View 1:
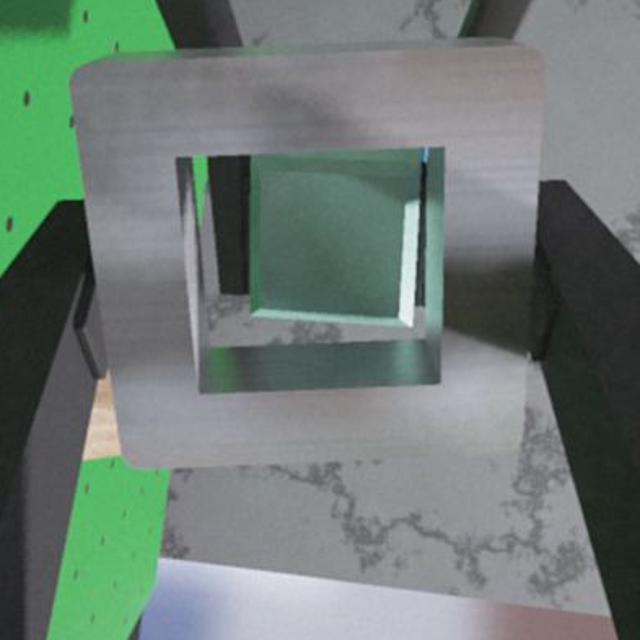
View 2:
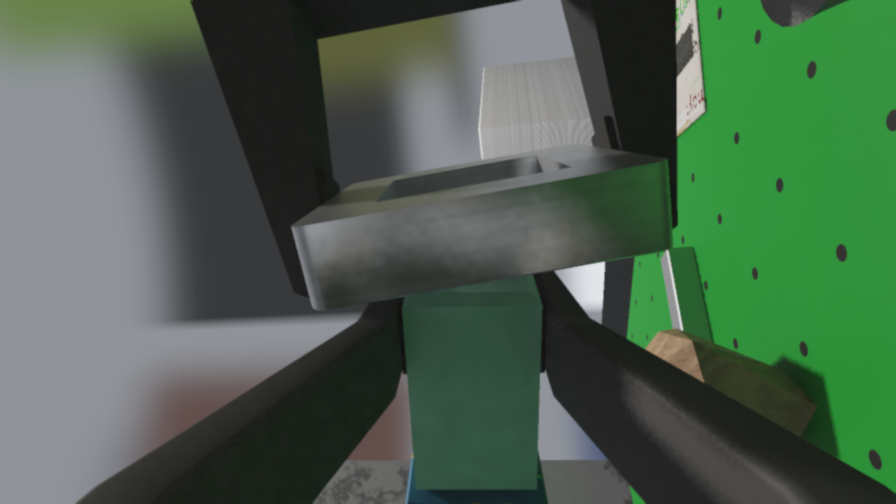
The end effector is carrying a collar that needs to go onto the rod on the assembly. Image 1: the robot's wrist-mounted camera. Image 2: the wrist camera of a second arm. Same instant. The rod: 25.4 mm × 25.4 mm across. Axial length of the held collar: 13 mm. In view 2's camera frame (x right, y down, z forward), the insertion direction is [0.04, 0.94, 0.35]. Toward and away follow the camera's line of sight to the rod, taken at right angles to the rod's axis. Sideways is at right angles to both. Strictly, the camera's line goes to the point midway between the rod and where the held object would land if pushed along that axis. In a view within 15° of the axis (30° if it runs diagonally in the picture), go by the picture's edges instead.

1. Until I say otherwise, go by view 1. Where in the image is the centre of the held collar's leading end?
(313, 241)
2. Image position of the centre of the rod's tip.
(330, 245)
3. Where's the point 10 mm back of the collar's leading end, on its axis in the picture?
(314, 268)
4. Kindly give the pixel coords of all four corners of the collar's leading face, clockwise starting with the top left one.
(96, 52), (515, 35), (497, 401), (142, 416)
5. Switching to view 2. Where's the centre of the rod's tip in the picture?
(470, 270)
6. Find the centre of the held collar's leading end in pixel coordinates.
(479, 239)
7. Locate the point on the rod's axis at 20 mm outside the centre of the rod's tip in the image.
(468, 172)
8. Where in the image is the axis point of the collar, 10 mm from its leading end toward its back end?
(470, 189)
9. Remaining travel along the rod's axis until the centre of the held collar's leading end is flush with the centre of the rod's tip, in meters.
0.007 m
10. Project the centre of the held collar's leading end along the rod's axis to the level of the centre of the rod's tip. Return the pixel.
(479, 274)
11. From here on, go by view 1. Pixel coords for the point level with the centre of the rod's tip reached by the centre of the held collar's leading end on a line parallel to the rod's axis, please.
(319, 229)
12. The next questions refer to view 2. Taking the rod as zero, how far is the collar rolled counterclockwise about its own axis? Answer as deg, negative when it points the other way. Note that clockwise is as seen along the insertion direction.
3
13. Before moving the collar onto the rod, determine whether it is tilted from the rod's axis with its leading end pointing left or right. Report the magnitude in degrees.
8° right
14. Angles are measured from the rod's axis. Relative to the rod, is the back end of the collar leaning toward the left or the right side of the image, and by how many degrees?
Toward the left side, 8 degrees
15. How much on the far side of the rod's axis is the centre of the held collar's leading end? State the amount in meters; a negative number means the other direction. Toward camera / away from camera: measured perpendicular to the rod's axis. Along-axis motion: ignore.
-0.002
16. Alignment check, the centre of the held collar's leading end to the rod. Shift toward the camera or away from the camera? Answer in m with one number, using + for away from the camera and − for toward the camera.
0.002
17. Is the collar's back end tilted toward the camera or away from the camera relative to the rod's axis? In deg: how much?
5° away
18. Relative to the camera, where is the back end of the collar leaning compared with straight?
Away from the camera
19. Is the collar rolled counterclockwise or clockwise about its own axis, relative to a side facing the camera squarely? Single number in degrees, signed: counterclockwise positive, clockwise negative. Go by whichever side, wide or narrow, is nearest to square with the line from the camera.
2
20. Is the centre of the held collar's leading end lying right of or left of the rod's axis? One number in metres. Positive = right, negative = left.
0.002
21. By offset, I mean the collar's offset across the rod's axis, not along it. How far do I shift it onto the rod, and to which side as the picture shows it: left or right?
2 mm to the left
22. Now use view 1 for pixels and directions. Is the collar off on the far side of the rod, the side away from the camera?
No
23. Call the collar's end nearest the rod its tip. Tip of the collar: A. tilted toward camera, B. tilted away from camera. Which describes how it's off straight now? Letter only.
A
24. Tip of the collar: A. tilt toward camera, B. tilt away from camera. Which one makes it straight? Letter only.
B
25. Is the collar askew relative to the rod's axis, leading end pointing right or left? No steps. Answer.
Left
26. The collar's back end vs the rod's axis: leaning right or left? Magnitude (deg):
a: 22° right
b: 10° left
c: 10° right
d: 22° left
c
